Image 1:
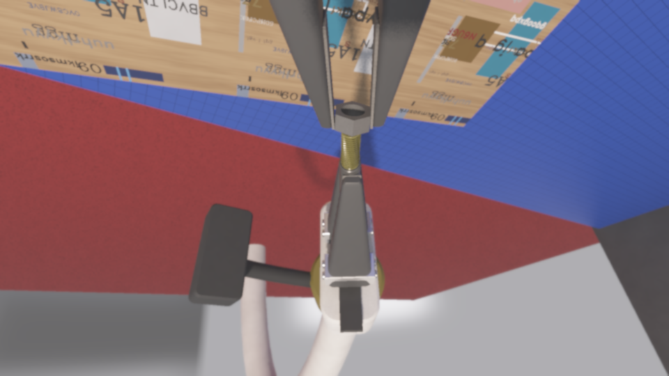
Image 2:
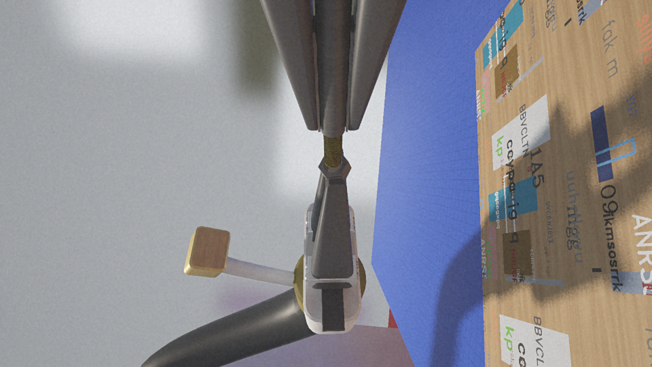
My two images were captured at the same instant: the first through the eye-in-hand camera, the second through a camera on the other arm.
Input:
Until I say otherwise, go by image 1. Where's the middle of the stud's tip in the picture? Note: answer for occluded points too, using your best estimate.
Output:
(351, 129)
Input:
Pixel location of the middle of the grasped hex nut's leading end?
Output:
(351, 126)
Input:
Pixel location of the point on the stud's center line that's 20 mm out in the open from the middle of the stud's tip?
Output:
(352, 89)
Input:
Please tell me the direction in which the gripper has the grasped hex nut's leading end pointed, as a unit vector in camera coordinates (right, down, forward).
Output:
[-0.05, 0.74, 0.67]
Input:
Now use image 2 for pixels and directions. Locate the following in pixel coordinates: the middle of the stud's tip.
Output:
(332, 161)
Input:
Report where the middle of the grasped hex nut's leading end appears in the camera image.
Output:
(332, 163)
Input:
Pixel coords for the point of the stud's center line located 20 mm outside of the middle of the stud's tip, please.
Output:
(332, 184)
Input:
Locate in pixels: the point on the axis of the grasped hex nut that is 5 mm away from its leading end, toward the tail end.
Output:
(335, 168)
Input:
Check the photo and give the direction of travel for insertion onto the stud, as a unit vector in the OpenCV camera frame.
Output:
[-0.02, -0.52, -0.86]
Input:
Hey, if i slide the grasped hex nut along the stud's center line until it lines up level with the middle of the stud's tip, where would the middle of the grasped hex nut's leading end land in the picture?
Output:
(332, 161)
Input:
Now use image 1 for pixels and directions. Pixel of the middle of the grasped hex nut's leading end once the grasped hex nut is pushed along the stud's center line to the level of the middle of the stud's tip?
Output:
(351, 130)
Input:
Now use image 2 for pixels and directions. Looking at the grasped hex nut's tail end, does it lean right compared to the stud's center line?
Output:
yes
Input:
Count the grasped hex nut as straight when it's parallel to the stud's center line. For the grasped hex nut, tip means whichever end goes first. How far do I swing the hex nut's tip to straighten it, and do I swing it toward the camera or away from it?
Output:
5°, away from the camera
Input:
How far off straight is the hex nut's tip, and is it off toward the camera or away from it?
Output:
5°, toward the camera
